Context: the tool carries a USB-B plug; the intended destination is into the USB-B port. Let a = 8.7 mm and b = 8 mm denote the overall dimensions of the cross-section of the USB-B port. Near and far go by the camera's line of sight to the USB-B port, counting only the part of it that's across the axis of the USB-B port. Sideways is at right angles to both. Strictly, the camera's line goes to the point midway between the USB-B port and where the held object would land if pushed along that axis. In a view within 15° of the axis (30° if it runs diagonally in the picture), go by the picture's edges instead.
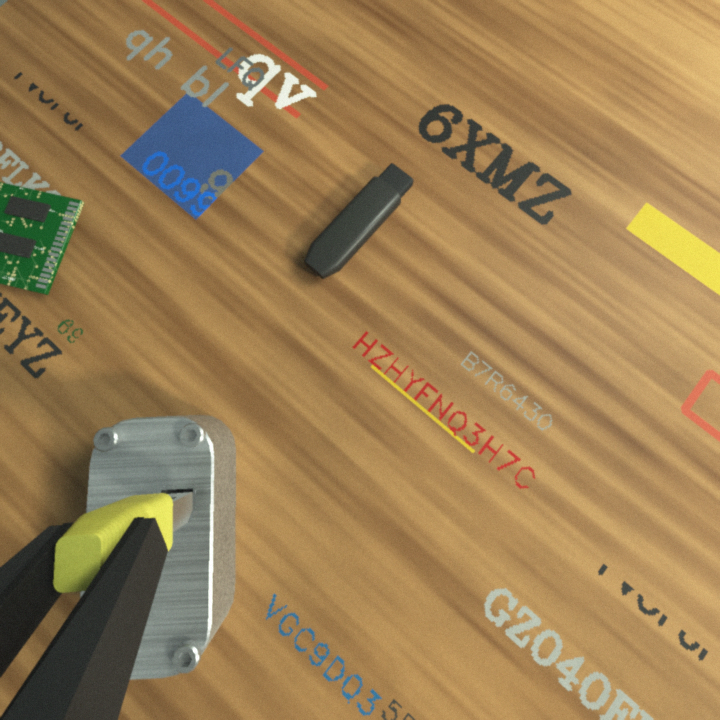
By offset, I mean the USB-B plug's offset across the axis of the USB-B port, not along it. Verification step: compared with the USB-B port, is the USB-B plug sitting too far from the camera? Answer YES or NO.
NO
